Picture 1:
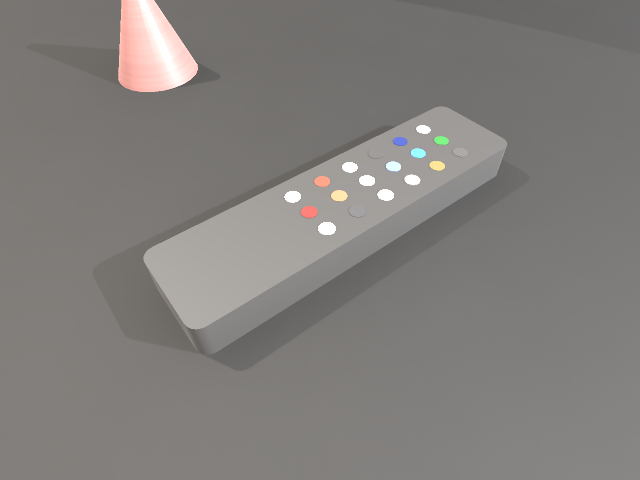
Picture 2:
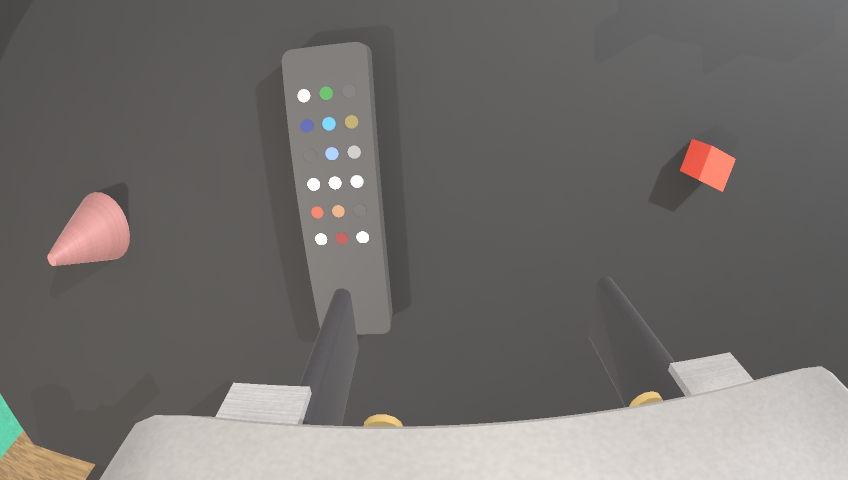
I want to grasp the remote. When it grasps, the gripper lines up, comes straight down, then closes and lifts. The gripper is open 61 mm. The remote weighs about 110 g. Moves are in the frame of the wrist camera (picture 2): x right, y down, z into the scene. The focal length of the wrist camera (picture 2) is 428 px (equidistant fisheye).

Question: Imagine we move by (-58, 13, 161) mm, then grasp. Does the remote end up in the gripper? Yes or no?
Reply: Yes

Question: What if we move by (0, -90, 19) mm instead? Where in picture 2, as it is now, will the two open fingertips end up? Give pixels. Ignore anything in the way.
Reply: (369, 22) and (557, 19)

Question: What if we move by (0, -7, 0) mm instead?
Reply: (354, 295) and (593, 284)

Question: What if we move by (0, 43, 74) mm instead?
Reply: (384, 386) and (523, 380)

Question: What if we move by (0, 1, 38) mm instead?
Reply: (372, 303) and (550, 296)
